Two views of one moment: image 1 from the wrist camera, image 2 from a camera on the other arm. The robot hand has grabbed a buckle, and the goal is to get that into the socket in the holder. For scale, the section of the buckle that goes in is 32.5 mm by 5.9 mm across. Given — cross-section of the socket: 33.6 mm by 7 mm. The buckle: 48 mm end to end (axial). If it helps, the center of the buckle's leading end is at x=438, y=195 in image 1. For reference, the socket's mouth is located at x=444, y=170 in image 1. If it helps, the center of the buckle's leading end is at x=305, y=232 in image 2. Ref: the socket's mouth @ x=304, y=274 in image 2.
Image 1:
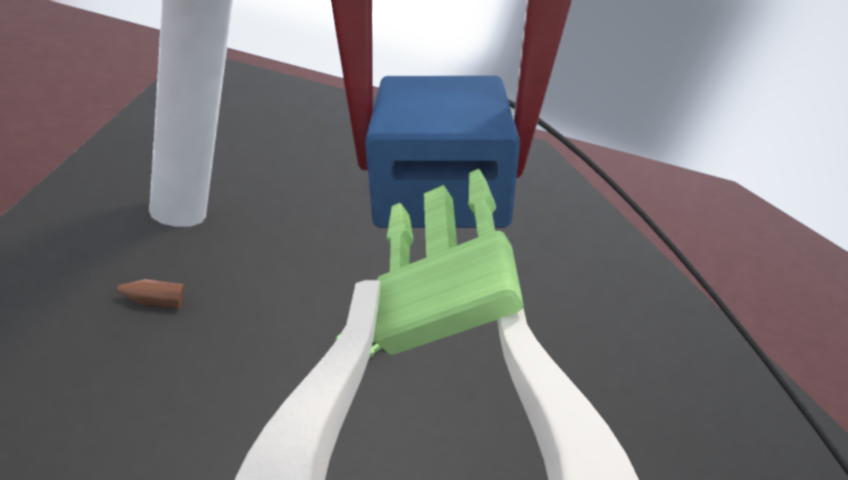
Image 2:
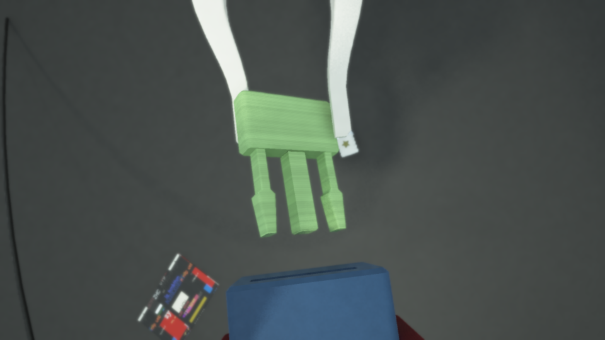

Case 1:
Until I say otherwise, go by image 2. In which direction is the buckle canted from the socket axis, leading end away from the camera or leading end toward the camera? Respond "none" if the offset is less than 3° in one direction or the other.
Toward
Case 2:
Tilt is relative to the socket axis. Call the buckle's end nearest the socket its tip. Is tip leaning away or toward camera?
toward
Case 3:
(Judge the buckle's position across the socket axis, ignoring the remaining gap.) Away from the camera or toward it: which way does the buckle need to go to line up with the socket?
toward
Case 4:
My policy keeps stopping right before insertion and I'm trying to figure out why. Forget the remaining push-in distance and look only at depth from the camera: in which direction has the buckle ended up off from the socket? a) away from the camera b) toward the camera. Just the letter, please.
a
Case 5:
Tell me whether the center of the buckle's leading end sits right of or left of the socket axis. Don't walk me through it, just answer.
Right
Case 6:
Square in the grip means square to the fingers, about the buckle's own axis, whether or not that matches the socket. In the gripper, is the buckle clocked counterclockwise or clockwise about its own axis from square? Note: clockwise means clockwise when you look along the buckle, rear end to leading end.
Counterclockwise
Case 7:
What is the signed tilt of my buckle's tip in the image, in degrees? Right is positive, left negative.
3°
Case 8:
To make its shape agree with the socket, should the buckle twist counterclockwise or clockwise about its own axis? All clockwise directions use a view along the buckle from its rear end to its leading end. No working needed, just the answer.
Clockwise
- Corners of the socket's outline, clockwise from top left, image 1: x=390, y=160, x=498, y=160, x=496, y=180, x=391, y=180
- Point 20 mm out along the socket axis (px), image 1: x=445, y=204
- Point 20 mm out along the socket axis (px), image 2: x=296, y=210
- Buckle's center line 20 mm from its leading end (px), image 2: x=295, y=174
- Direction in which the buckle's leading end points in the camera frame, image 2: [0.16, 0.94, -0.31]
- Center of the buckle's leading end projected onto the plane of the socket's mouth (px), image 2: x=309, y=273
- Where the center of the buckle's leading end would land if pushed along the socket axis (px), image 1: x=438, y=174
